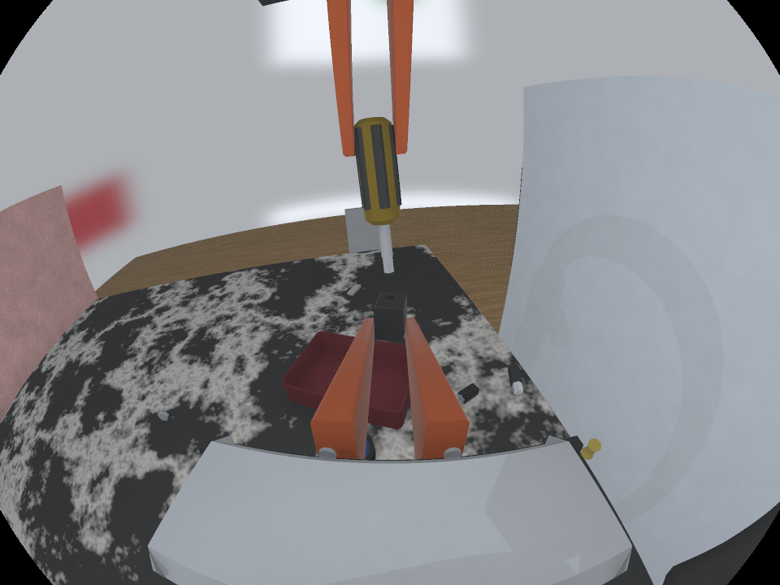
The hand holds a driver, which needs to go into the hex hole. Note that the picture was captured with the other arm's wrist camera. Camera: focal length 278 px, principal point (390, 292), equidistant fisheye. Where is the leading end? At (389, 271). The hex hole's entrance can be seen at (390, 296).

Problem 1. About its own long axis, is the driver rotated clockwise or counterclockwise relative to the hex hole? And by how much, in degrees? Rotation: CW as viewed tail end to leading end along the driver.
Can't tell exactly from this view: probably between 1 degree counterclockwise and 43 degrees counterclockwise. A closer look or another angle would help.

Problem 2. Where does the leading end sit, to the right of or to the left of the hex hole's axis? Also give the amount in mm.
left, 0.5 mm

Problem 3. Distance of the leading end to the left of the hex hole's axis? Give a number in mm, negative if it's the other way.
+0.5

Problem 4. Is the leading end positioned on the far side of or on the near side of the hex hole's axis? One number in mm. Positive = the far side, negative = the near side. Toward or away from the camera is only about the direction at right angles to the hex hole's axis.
+1.6

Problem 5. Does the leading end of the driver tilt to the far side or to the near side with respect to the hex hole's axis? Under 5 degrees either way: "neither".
neither

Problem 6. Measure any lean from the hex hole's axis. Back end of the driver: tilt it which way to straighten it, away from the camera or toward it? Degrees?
Away from the camera, 4°

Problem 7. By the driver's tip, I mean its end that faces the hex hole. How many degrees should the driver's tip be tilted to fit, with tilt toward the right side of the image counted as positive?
-5°

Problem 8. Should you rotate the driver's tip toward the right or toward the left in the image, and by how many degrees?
Toward the left, 5°

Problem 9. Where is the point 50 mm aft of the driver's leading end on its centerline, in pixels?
(380, 192)

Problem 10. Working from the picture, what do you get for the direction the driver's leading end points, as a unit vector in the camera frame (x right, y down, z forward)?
[0.10, 0.89, 0.43]

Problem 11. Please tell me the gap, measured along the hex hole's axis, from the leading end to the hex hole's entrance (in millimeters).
16.6 mm

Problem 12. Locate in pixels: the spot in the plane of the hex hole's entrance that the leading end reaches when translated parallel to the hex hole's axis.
(389, 295)

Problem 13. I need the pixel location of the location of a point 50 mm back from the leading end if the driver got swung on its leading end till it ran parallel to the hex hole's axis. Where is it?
(387, 191)
